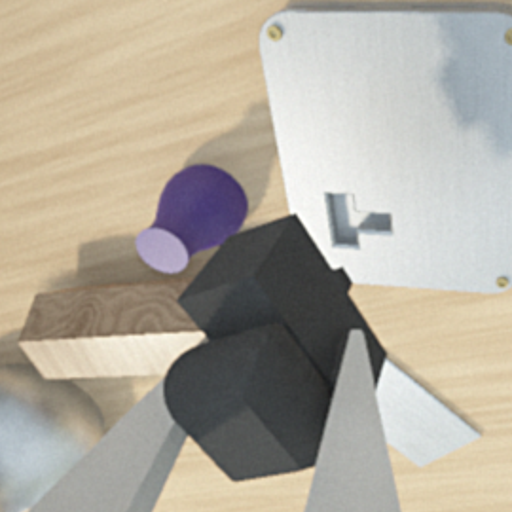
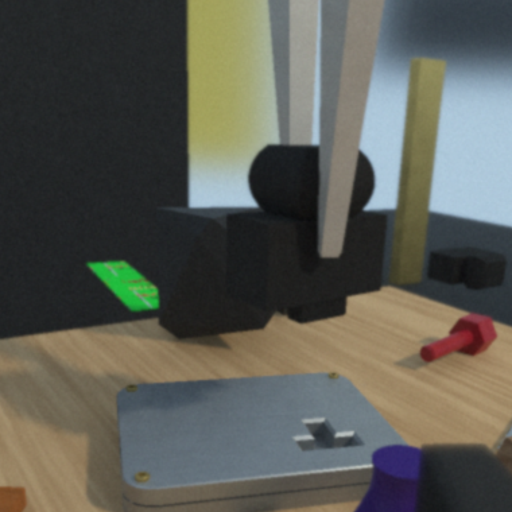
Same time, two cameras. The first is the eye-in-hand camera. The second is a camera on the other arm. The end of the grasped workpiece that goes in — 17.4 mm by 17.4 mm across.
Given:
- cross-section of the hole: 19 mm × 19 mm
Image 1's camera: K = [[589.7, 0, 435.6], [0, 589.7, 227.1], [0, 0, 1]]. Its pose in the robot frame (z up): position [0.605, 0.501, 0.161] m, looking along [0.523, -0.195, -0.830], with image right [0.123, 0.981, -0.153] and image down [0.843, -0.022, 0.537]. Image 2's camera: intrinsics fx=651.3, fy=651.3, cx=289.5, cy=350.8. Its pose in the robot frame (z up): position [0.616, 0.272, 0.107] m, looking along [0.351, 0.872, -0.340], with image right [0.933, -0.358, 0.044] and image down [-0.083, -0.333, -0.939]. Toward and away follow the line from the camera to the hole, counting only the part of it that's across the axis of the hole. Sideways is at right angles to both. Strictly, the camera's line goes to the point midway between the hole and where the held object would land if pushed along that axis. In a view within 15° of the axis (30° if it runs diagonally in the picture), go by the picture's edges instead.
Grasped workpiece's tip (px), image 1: (319, 281)
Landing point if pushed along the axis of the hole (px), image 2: (298, 433)
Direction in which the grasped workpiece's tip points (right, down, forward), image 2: [-0.04, 0.94, 0.34]
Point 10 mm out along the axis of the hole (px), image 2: (325, 404)
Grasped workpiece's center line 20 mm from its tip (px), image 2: (308, 246)
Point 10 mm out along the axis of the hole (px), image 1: (351, 240)
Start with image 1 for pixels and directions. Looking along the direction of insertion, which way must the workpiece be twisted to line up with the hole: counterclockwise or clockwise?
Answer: clockwise
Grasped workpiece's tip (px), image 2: (304, 312)
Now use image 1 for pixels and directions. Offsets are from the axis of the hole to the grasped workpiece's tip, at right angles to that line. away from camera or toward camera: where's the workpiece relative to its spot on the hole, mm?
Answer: toward camera, 7.7 mm
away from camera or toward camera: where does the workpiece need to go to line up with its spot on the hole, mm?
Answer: away from camera, 7.7 mm
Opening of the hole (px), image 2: (323, 432)
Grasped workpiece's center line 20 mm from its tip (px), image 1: (290, 337)
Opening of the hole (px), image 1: (359, 222)
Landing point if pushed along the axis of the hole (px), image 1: (361, 200)
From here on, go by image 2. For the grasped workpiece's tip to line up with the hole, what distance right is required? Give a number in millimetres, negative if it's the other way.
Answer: 8.0
